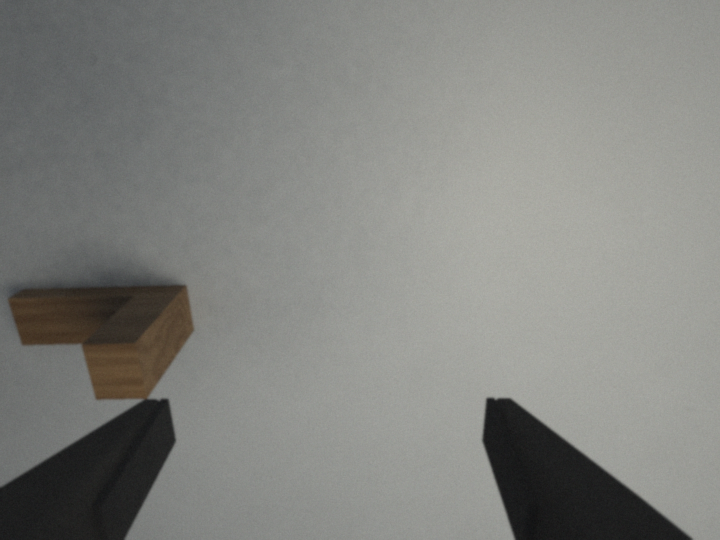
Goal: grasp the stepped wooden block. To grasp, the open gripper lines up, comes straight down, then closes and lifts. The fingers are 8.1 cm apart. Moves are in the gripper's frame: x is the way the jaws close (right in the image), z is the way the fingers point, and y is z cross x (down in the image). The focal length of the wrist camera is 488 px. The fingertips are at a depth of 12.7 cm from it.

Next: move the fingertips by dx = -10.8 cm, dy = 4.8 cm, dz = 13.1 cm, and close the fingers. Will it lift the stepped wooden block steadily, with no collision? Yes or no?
Yes

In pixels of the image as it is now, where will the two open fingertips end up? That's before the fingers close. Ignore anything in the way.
[77, 337] and [224, 337]

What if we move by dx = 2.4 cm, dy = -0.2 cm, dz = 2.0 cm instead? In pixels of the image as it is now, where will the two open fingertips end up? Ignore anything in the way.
[275, 369] and [549, 368]

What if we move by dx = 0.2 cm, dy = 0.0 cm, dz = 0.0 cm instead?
[180, 419] and [490, 418]
